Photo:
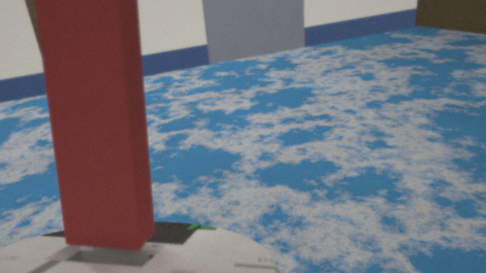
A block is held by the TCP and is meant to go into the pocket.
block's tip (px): x=111, y=239
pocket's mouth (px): x=107, y=252
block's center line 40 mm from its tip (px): x=93, y=59
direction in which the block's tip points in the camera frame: [0.04, 0.98, 0.22]
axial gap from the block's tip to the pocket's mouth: 2 mm
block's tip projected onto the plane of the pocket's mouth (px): x=111, y=248
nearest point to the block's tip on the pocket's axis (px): x=106, y=242
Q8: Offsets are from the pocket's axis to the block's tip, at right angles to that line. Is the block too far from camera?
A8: Yes
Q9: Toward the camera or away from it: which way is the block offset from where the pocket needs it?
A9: Away
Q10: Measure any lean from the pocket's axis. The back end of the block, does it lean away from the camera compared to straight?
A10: No
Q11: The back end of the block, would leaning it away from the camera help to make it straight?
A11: Yes
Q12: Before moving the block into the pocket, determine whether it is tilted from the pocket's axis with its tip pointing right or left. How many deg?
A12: right, 4 deg
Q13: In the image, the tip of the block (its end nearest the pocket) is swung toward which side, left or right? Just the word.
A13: right
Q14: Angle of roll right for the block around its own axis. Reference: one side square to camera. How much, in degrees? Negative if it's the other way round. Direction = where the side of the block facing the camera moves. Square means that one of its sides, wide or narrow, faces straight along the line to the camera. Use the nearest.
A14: -30
